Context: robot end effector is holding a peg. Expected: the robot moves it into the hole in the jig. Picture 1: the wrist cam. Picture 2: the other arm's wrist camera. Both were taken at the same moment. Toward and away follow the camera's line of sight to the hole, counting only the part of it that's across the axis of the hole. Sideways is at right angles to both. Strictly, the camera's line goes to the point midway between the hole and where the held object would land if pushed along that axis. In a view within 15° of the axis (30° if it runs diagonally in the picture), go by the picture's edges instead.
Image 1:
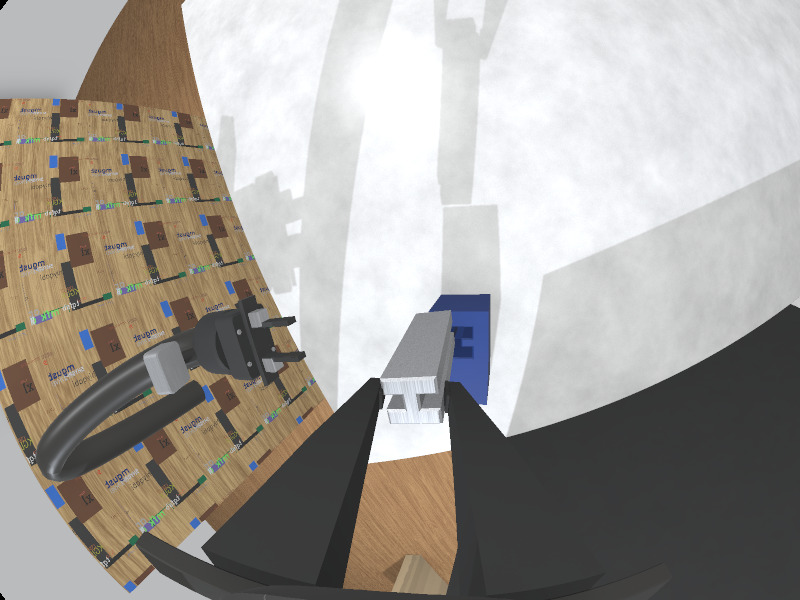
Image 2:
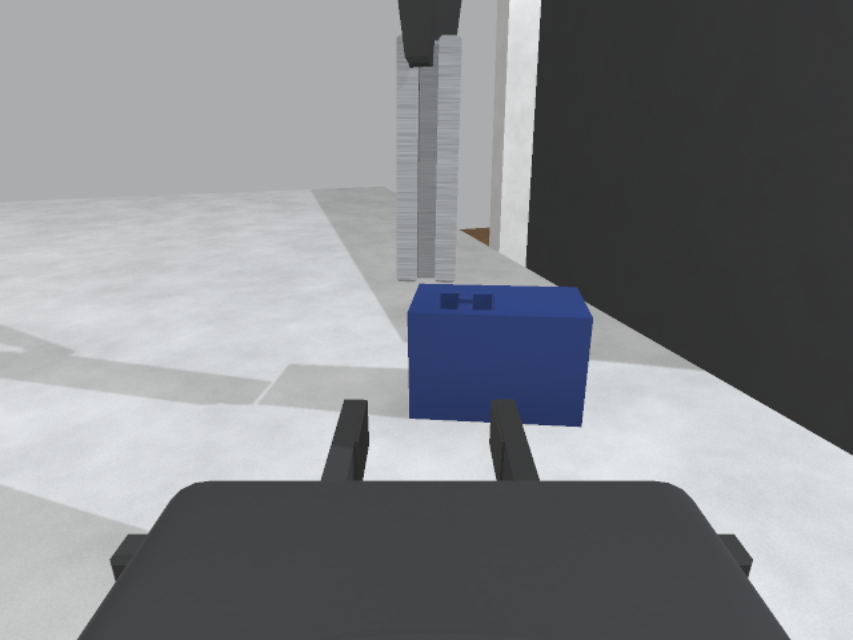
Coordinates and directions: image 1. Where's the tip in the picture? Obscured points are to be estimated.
(435, 327)

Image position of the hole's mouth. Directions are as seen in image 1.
(456, 342)

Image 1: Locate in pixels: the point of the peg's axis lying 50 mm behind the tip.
(426, 356)

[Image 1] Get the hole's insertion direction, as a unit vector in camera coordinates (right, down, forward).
[0.29, -0.26, 0.92]

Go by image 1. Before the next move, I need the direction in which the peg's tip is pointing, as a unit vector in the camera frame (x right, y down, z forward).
[0.20, -0.27, 0.94]

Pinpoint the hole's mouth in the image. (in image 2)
(465, 299)

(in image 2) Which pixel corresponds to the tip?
(426, 276)

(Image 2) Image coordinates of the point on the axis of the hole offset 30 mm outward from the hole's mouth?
(466, 240)

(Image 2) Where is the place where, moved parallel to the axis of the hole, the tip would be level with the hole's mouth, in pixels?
(426, 307)

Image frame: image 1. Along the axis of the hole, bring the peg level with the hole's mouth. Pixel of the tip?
(439, 321)

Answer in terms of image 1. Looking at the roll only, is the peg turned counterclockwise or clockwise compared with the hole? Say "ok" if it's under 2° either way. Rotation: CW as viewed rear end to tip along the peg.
counterclockwise

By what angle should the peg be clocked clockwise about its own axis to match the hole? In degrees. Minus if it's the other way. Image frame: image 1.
4

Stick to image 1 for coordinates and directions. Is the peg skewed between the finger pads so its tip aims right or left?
right

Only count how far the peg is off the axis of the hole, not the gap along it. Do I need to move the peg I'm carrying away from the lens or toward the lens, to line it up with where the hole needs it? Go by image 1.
I need to move it away from the lens.

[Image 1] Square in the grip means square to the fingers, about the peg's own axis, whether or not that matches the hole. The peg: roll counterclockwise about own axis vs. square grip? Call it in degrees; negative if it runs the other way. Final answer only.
11

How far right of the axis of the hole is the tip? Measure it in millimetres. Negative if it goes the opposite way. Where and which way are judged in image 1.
-19

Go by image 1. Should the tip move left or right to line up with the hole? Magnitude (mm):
right, 19 mm

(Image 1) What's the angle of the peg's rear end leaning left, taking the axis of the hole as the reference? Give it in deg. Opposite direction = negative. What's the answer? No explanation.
-5

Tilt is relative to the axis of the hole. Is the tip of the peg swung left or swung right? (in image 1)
It's swung left.

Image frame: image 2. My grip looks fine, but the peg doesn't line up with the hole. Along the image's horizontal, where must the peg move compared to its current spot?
To the right of it.

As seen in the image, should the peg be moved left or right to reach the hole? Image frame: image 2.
Right

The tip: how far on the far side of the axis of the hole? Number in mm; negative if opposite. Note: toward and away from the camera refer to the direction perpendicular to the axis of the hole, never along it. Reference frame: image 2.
-11

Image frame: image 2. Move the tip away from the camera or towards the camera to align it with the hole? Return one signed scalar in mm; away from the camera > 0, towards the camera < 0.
11

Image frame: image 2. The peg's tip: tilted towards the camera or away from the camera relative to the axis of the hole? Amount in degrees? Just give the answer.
towards, 5°

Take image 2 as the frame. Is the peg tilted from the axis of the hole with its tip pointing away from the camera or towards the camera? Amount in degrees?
towards, 5°
